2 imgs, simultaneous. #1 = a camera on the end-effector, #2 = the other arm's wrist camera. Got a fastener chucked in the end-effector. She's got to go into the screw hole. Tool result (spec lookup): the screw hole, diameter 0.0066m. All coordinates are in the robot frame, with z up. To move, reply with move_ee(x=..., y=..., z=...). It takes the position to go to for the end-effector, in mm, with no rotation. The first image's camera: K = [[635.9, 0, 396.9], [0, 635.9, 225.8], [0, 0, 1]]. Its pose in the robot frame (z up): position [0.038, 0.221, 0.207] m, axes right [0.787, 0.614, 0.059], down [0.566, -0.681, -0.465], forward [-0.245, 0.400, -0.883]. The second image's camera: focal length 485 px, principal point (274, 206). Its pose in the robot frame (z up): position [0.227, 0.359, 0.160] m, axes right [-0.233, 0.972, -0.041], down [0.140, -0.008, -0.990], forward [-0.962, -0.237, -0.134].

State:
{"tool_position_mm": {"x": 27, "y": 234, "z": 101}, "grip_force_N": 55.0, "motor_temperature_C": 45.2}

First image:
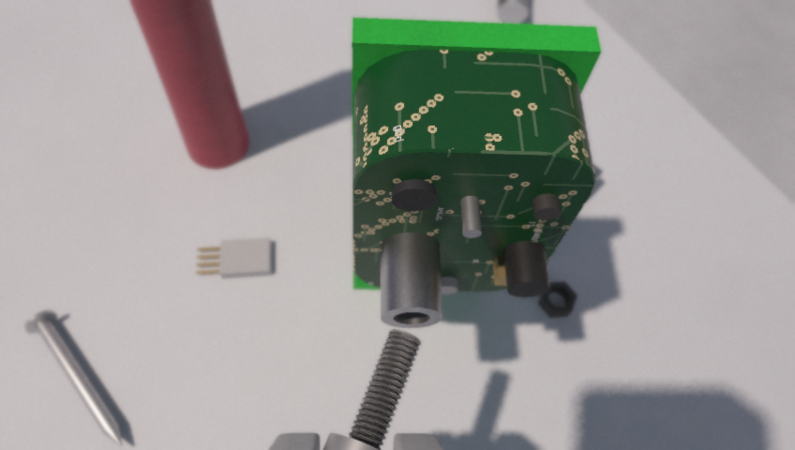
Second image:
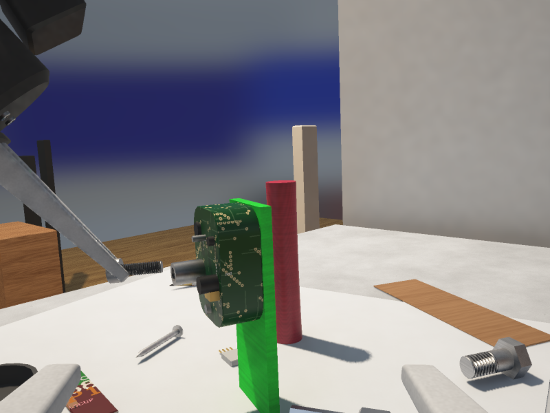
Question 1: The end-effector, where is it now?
{"x": 27, "y": 234, "z": 101}
